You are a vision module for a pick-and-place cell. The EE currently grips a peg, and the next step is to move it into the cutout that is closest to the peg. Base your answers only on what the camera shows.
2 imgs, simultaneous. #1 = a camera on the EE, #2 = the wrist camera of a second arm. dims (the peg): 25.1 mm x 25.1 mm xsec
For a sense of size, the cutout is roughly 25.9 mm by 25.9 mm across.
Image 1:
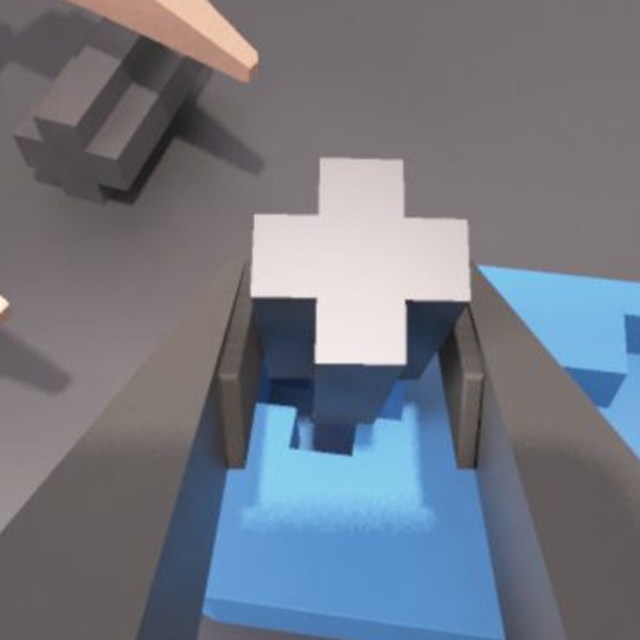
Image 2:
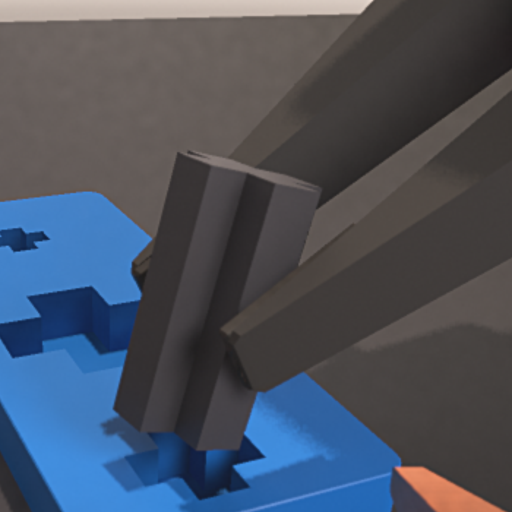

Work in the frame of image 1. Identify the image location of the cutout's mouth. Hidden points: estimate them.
[331, 384]
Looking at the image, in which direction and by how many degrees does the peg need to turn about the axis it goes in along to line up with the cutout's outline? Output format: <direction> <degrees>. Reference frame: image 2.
clockwise 8
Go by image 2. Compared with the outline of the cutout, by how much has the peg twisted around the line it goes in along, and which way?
Anticlockwise, 8°.
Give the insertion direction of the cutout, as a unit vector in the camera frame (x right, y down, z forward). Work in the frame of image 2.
[-0.01, 0.82, 0.58]
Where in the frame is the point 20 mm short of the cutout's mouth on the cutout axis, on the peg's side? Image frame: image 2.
[200, 367]
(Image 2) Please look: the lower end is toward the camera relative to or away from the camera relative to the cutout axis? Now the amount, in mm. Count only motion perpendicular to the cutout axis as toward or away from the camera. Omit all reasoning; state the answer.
Away, 0.5 mm
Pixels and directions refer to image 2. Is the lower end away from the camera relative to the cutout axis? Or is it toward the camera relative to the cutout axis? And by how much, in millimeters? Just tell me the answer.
Away, 0.5 mm
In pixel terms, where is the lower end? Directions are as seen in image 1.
[344, 349]
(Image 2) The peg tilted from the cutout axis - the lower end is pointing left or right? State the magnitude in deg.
Left, 13°
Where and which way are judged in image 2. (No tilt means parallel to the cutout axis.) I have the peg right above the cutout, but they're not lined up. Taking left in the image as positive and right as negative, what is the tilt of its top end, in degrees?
-13°
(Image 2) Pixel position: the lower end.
[180, 420]
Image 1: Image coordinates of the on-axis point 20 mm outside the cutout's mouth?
[329, 324]
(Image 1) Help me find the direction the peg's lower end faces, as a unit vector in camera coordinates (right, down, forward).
[-0.05, 0.32, 0.95]
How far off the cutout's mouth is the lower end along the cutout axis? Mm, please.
8.0 mm
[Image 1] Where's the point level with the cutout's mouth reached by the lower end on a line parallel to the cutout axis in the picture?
[344, 372]
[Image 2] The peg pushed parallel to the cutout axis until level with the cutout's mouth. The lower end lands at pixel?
[178, 454]
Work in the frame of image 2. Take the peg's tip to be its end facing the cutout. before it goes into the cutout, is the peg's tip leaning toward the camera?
yes
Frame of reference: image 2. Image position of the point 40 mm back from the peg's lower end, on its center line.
[239, 214]
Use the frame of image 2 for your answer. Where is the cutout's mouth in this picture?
[195, 457]
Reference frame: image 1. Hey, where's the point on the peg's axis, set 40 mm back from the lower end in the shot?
[357, 277]
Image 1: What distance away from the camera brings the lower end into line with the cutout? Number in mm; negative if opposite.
-2.3
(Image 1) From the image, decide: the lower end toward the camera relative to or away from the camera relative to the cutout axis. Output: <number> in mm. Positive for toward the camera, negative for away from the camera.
-2.3
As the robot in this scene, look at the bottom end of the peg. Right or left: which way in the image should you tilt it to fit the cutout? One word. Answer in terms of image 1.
right
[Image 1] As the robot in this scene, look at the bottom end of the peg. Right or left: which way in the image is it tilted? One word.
left
